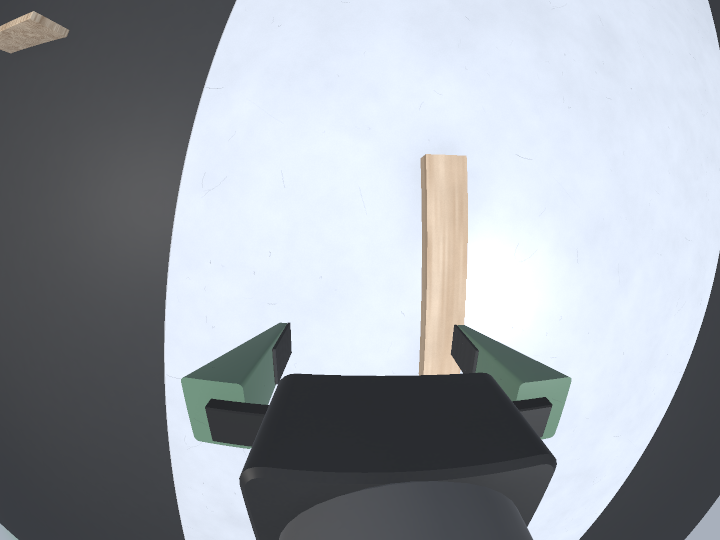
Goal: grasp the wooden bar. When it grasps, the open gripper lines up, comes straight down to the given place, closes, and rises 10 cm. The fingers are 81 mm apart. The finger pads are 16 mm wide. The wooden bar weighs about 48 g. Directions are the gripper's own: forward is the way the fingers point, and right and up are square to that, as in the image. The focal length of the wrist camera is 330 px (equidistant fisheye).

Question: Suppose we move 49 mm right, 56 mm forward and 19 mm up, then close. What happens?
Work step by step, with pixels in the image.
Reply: Open fingertips: (382, 280) and (498, 282)
Their height above the table: 21 mm
Way in: clear.
Between the pads: nothing. They close 3 mm short of it.
Answer: The fingers miss it, and close on air.
